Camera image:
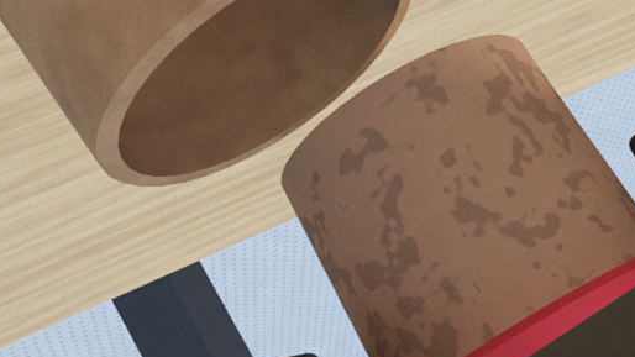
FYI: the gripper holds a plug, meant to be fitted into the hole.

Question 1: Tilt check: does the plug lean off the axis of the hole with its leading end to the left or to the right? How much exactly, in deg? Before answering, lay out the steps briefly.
Leading end at [404, 120]
20 mm back along its center line: [505, 286]
If it were straight, that would be at [519, 276]
The difference has a component of 17.1 px to the left
At about 10.11 px/mm, that's 17.1 / 10.11 = 1.7 mm
Its tail end leans asin(1.7 / 20) = 5° that way, so its leading end points to the right
Final answer: Right, 5°
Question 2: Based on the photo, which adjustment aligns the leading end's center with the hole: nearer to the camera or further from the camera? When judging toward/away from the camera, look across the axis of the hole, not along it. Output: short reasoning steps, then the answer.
Leading end at [404, 120], hole at [264, 71]
Gap along the axis ≈ 7.5 mm
Pushed straight in, it lands at [362, 63]
Its miss has a component of 50.8 px further from the camera
Scale that way ≈ 3.97 px/mm
Offset = 50.8 / 3.97 = 12.8 mm
Final answer: Nearer
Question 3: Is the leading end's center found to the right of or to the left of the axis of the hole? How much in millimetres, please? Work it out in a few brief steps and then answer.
Leading end at [404, 120], hole at [264, 71]
Gap along the axis ≈ 7.5 mm
Pushed straight in, it lands at [362, 63]
Its miss has a component of 84.2 px to the right
Scale that way ≈ 10.25 px/mm
Offset = 84.2 / 10.25 = 8.2 mm
Final answer: Right, 8.2 mm
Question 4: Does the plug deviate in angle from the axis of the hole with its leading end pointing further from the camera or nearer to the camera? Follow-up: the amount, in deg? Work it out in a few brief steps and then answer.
Leading end at [404, 120]
20 mm back along its center line: [505, 286]
If it were straight, that would be at [519, 276]
The difference has a component of 0.4 px further from the camera
At about 1.91 px/mm, that's 0.4 / 1.91 = 0.2 mm
Its tail end leans asin(0.2 / 20) = 1° that way, so its leading end points nearer to the camera
Final answer: Nearer, 1°
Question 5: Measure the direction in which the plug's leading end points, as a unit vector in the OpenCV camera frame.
[-0.51, -0.85, 0.15]
